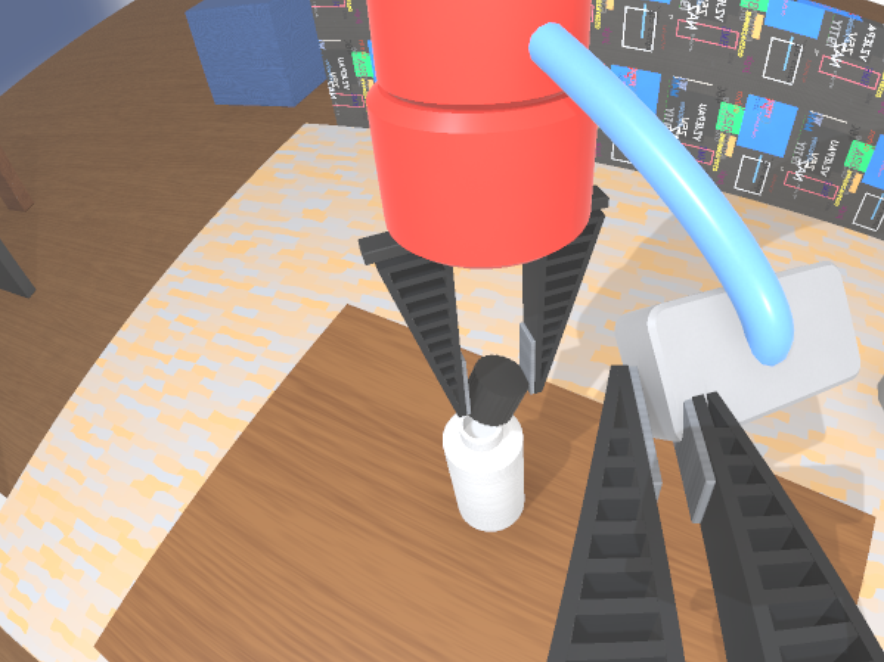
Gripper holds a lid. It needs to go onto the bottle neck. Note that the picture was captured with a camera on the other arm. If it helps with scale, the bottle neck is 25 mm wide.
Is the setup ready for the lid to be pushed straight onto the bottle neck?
Not yet. Tilt the lid's upper end 24° left and 7° toward the camera, pivoting on its lower end. Shift the lid 0.005 m left and 0.001 m toward the camera. Then guide it straight on.
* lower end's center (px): [487, 404]
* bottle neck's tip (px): [480, 423]
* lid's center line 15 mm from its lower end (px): [496, 386]
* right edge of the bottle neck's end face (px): [501, 420]
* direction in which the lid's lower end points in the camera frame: [-0.37, 0.63, 0.68]
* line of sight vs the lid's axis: 46°
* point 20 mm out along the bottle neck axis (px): [478, 403]
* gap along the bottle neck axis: 0.016 m
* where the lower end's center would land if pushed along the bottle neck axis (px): [488, 420]
